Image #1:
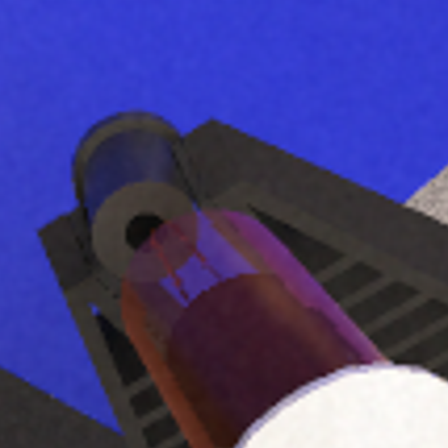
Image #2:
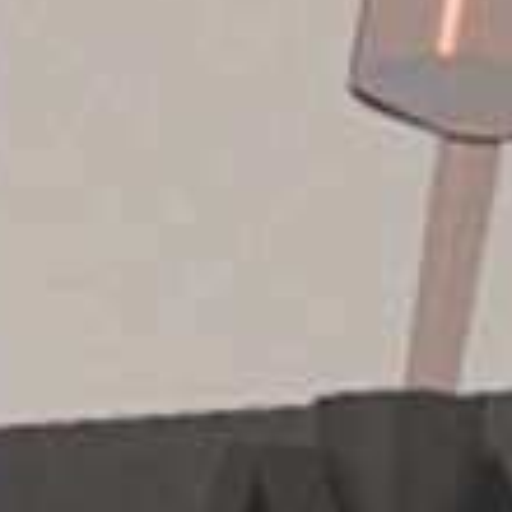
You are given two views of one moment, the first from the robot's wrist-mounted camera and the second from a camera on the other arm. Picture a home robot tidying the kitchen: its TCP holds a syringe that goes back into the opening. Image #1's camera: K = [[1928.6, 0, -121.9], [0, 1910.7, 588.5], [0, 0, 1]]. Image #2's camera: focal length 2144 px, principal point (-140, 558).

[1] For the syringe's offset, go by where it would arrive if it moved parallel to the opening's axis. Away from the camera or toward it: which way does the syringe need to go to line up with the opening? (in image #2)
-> away
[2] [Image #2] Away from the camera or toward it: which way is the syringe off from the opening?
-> toward
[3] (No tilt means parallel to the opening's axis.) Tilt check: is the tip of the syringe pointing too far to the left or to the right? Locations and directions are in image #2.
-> left
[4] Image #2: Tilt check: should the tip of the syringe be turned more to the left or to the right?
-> right
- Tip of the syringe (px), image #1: (166, 237)
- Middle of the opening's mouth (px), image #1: (145, 232)
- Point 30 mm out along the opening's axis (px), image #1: (165, 323)
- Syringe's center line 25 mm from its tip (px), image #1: (209, 297)
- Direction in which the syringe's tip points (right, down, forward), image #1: [-0.07, -0.45, 0.89]
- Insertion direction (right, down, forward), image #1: [0.04, -0.51, 0.86]
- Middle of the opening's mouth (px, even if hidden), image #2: (399, 402)
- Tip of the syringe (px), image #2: (429, 393)
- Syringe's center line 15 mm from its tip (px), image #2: (460, 207)
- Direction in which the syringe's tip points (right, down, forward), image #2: [-0.18, 0.98, -0.06]
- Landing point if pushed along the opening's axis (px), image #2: (429, 400)
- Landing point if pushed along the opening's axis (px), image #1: (165, 236)
